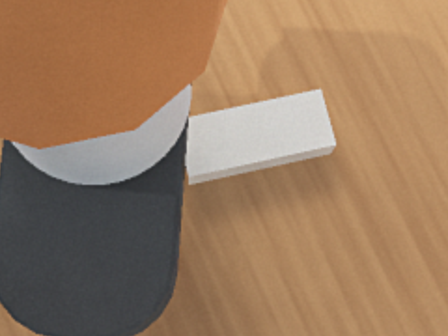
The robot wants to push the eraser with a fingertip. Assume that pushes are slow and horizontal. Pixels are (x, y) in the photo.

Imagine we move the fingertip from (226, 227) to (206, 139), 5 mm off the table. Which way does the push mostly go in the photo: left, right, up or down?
up

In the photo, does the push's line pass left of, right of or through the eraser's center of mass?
Left of it

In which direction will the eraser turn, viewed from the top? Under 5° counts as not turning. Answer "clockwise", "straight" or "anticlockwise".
clockwise
